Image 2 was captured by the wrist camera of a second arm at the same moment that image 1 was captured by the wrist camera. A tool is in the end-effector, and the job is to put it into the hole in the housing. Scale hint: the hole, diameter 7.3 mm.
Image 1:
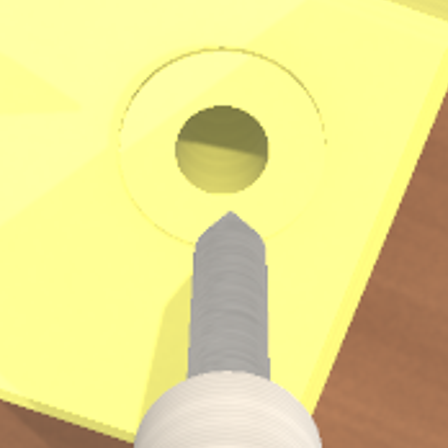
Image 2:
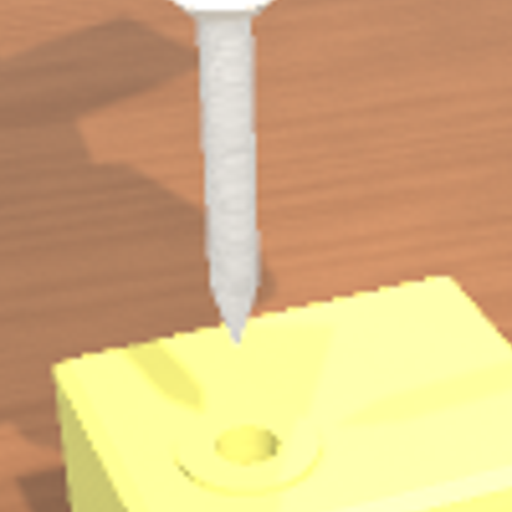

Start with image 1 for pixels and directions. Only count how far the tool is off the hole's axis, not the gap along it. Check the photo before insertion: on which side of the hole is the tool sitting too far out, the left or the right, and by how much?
The right, 0.6 mm
